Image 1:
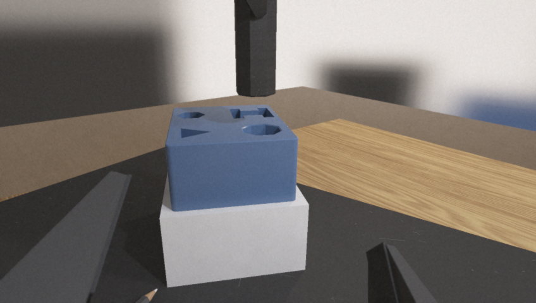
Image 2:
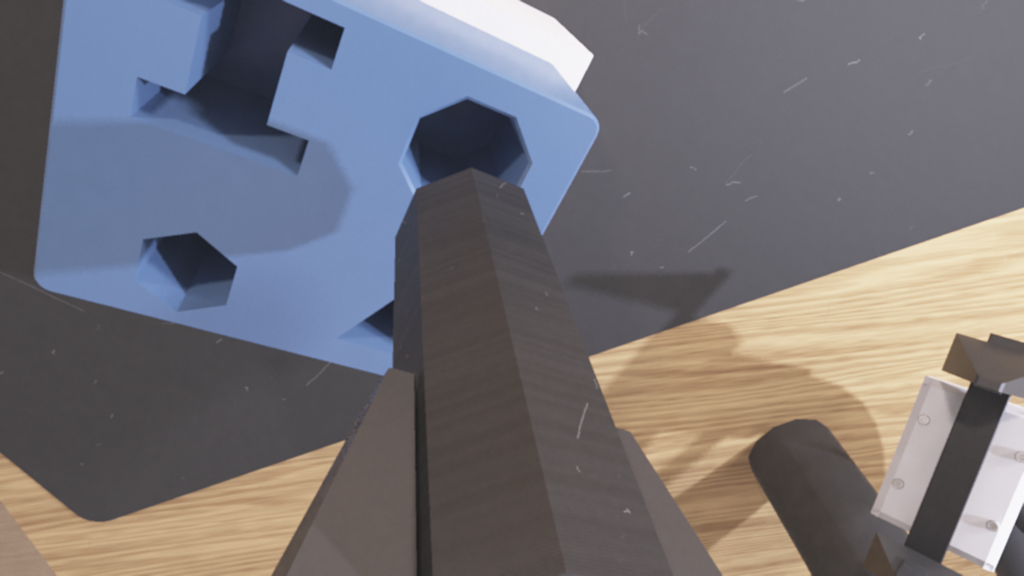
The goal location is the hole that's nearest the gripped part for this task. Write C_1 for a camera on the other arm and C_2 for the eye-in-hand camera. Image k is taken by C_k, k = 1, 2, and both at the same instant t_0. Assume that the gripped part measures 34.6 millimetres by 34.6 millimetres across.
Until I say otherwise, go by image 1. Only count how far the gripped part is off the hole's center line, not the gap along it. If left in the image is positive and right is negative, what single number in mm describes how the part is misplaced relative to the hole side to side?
+5.6 mm

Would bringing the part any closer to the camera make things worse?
Yes

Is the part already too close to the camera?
Yes
